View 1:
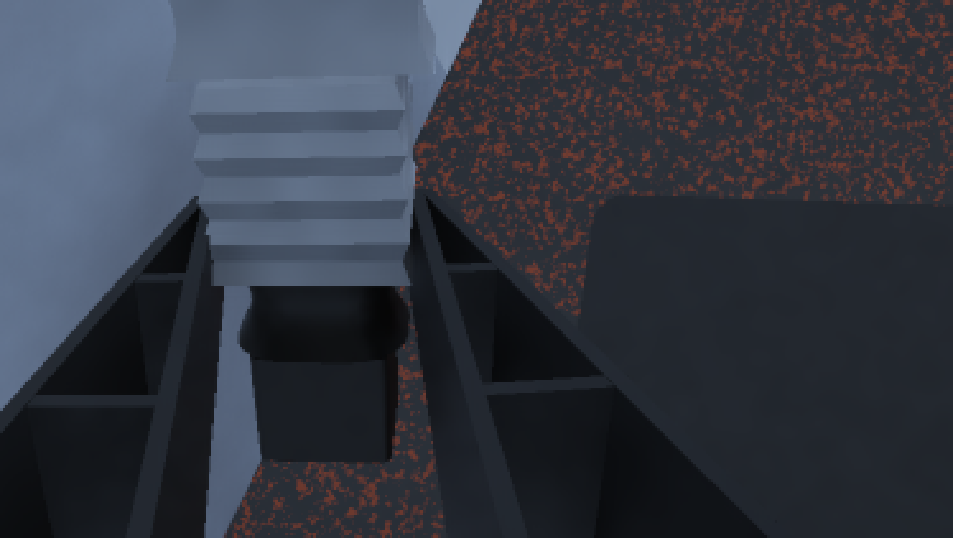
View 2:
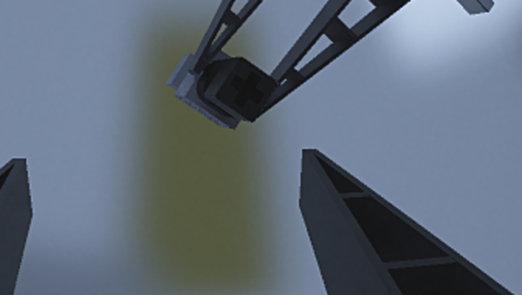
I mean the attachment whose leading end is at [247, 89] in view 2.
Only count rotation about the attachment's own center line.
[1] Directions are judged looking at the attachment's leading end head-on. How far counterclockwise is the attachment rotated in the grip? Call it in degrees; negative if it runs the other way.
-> +7

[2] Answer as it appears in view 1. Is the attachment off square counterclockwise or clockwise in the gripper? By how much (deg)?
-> clockwise, 7 degrees

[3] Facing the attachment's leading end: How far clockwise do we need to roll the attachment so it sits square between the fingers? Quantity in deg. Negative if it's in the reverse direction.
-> +7
